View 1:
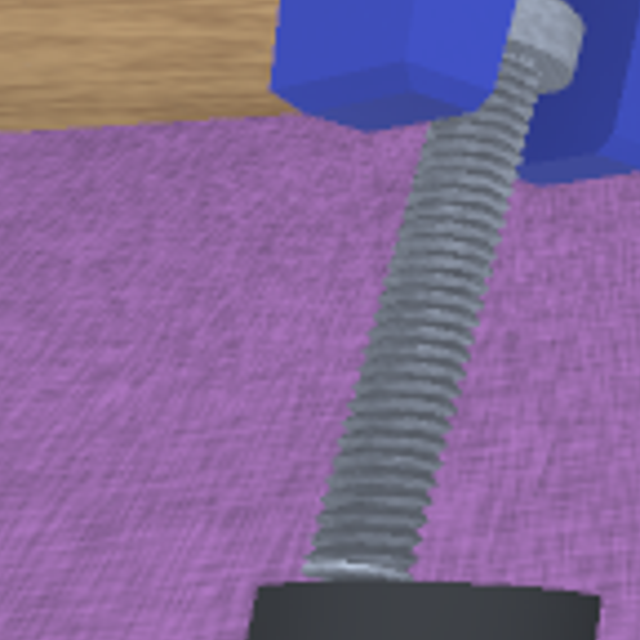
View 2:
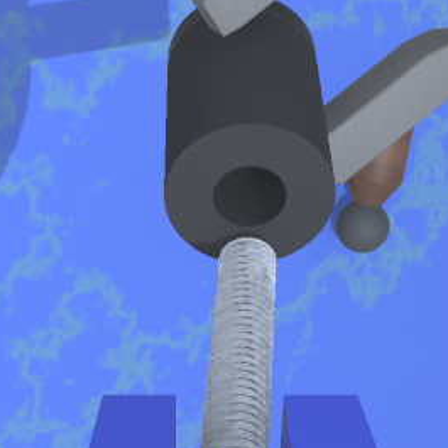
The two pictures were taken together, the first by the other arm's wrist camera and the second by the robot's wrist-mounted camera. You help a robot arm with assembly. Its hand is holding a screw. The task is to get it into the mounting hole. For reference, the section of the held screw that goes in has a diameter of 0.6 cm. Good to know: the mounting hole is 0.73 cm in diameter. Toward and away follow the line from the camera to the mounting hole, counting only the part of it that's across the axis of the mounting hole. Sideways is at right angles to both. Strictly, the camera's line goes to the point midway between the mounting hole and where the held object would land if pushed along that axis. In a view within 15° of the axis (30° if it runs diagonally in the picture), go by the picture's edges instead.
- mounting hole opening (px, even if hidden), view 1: [435, 594]
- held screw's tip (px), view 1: [356, 579]
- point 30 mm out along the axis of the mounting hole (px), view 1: [529, 65]
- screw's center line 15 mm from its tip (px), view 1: [428, 313]
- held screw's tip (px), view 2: [248, 258]
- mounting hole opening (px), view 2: [249, 196]
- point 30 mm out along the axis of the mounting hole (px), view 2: [262, 413]
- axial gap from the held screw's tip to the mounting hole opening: 1 mm
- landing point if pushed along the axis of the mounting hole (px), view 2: [247, 252]
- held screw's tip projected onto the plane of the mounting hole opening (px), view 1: [352, 599]

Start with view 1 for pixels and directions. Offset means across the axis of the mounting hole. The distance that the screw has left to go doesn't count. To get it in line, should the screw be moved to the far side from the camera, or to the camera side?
To the camera side, 6 mm.

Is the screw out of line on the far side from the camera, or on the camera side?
On the far side from the camera, 6 mm.

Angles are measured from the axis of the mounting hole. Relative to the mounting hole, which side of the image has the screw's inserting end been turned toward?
Left

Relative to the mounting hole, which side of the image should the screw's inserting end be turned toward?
Right

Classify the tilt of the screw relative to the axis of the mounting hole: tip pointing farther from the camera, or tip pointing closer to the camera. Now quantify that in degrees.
2° closer

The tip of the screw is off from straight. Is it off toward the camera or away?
toward

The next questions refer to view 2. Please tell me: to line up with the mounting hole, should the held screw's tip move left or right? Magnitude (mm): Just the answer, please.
0 mm

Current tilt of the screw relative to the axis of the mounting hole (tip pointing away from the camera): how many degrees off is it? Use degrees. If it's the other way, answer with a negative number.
1

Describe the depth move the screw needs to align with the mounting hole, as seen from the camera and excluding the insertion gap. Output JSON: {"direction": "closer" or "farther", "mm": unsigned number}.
{"direction": "closer", "mm": 7}

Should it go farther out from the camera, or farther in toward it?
Farther in toward the camera, 7 mm.
